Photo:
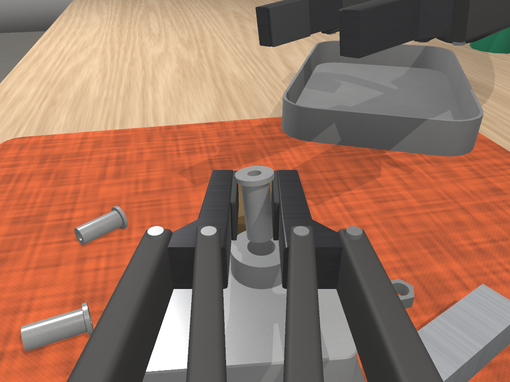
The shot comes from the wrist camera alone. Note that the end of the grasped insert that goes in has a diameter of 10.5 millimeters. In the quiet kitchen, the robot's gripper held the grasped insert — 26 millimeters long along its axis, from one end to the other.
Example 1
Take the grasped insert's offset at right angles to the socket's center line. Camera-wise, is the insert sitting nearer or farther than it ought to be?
nearer
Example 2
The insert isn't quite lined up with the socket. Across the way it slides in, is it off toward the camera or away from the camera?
toward
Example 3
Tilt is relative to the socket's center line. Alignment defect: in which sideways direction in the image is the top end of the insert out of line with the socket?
Left
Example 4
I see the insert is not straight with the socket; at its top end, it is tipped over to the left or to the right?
It is tipped to the left.
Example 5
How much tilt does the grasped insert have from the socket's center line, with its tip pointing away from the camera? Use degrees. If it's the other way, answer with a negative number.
-6
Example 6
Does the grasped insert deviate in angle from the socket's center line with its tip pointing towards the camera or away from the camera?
Towards
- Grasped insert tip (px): (260, 235)
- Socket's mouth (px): (261, 246)
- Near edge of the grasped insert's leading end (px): (260, 242)
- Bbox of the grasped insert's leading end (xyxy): [247, 228, 274, 242]
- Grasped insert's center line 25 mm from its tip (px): (254, 176)
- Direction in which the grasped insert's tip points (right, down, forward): [0.09, 0.90, 0.43]
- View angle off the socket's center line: 51 degrees
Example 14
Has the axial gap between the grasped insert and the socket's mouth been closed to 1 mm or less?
No
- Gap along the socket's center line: 7.6 mm
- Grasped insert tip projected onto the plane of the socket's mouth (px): (260, 250)
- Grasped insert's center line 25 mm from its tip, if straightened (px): (260, 179)
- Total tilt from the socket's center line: 8 degrees
